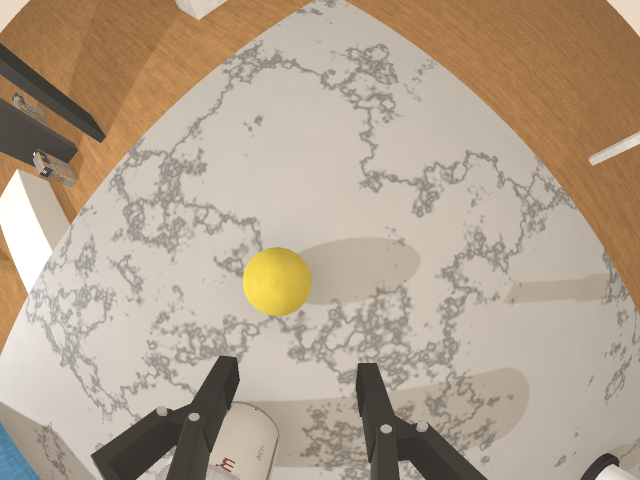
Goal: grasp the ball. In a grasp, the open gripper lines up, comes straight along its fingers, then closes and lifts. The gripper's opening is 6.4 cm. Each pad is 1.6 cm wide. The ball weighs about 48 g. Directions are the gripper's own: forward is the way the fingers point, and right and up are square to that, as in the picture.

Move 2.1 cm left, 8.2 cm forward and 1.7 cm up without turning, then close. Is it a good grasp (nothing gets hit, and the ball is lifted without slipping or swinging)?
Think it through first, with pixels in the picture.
Open fingertips: (237, 283) and (319, 287)
Their height above the table: 3.2 cm
Way in: clear.
The fingers overlap it by 2.1 cm from their tips.
Width at the pads: 5.1 cm
Once gripped, the pads press on it about 10° from head-on.
Weight: about 48 g
Center of mass: (277, 281)
The pads can hold that.
Answer: Yes
